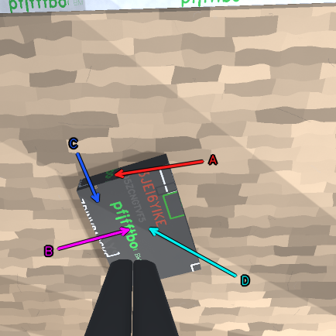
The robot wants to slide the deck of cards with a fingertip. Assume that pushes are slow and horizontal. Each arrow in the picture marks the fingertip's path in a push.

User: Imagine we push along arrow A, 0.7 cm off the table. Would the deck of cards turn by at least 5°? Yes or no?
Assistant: Yes
